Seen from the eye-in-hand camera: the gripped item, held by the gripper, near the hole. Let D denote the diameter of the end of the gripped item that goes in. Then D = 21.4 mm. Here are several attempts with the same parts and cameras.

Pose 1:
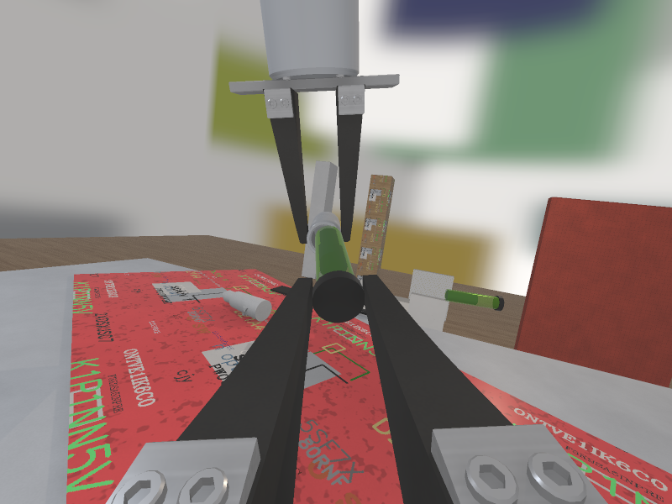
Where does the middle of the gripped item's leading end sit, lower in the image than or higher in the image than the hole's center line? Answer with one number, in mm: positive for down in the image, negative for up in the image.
-3.6
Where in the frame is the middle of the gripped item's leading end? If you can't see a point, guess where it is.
[328, 238]
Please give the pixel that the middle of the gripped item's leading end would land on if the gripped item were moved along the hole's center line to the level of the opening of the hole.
[328, 235]

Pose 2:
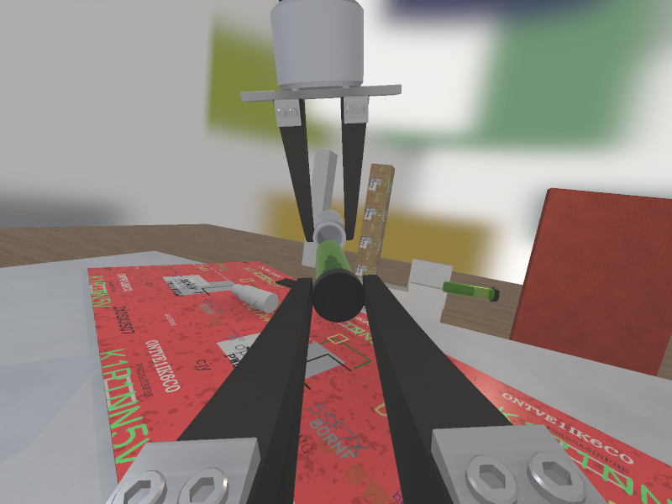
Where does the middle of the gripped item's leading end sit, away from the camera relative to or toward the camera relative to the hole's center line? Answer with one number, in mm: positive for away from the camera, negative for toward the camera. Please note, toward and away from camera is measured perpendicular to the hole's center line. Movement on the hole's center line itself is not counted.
+4.7
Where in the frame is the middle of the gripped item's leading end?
[329, 252]
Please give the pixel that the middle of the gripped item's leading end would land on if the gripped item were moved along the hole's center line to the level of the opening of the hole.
[329, 243]

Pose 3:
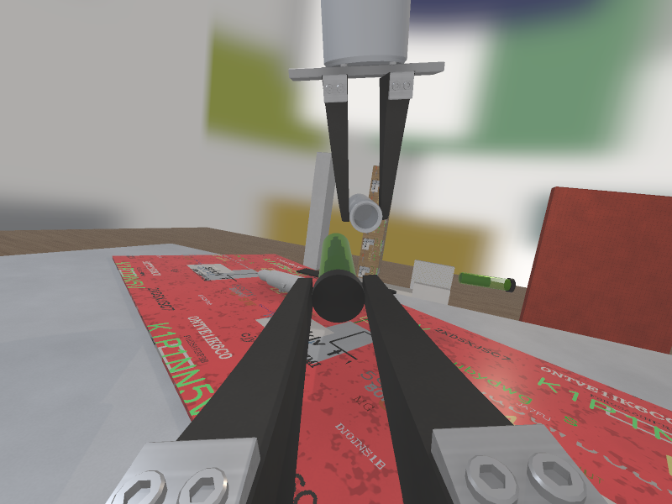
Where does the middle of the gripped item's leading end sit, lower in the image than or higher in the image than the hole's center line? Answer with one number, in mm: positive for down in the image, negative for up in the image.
+16.8
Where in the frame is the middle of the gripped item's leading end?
[335, 245]
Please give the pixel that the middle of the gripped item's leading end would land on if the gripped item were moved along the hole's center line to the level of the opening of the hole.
[335, 235]
